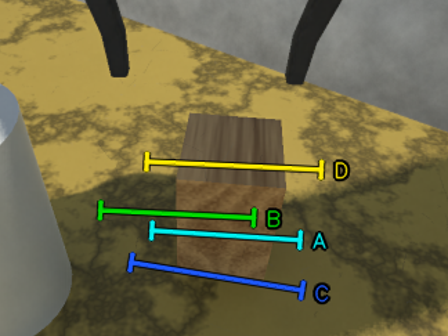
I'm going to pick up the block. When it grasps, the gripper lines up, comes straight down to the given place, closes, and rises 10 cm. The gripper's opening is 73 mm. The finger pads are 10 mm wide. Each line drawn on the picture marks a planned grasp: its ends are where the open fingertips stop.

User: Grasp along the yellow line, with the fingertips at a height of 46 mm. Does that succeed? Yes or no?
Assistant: Yes
